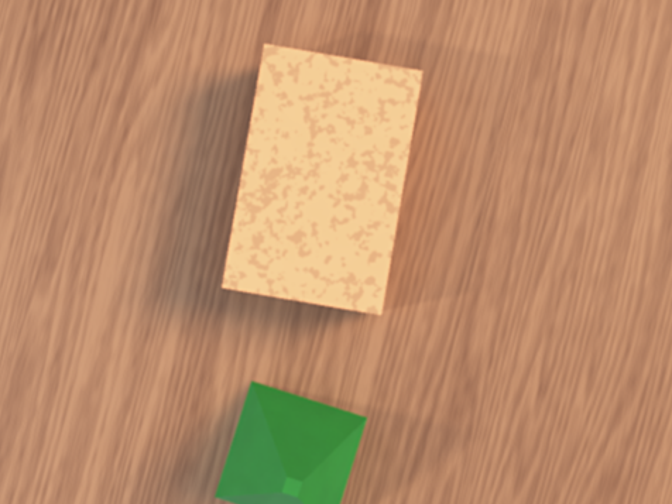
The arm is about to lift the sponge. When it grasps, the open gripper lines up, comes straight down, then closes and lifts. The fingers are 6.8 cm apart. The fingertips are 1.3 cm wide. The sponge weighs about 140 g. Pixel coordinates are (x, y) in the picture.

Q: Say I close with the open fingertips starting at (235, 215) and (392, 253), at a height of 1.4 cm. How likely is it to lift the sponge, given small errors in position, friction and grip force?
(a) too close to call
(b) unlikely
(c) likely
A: a
